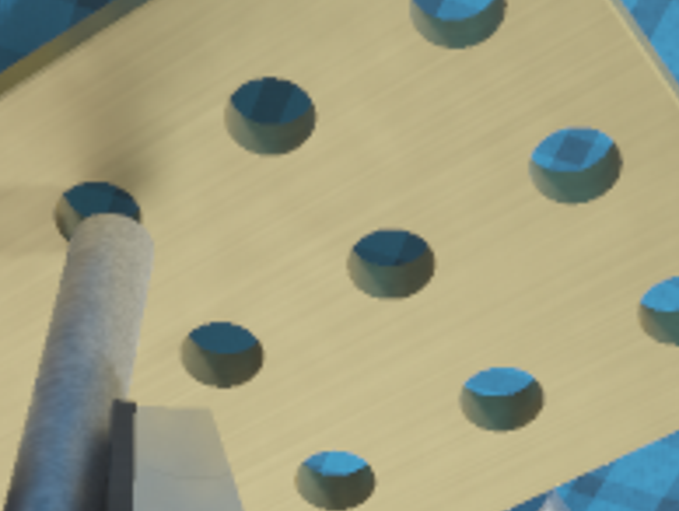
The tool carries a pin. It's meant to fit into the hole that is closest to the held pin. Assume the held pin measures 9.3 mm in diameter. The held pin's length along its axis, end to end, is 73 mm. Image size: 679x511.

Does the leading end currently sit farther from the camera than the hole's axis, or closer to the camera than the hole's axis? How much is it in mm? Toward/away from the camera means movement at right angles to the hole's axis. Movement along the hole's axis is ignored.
Closer, 1 mm
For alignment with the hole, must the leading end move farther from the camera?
Yes
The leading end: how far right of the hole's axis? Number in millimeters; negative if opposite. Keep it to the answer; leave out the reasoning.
2
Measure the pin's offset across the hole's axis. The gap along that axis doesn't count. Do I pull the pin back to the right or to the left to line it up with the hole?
left
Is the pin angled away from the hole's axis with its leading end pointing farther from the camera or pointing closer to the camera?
Closer
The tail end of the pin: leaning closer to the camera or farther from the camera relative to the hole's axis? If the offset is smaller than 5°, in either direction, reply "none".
none
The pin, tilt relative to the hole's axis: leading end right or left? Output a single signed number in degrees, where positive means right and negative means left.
1
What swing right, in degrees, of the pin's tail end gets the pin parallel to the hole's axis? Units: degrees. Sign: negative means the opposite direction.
1
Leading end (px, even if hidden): (113, 244)
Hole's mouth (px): (98, 218)
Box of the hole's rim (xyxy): [54, 181, 142, 254]
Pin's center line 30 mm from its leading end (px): (70, 441)
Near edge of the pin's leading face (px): (118, 215)
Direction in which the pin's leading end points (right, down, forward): [0.11, -0.56, 0.82]
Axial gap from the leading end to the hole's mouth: 6 mm
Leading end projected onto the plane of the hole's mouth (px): (118, 215)
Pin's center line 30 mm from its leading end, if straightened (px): (81, 429)
